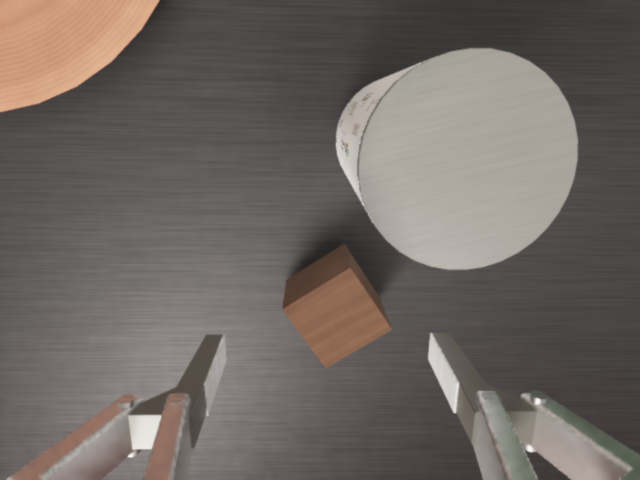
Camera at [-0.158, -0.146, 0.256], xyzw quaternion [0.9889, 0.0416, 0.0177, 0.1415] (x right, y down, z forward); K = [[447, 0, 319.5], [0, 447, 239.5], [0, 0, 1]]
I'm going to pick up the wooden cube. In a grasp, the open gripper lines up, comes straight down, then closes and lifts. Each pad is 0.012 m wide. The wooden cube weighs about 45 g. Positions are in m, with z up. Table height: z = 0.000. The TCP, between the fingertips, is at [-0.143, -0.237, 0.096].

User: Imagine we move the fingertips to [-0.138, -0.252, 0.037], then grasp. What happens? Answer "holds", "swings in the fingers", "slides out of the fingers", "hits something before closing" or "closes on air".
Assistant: holds

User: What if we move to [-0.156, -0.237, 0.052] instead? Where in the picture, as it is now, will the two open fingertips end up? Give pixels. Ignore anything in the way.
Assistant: [216, 300] and [381, 299]

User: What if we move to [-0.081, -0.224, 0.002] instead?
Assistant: [358, 254] and [494, 254]

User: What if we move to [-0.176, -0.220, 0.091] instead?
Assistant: [146, 298] and [352, 297]

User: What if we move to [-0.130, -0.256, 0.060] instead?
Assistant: [264, 346] and [430, 345]
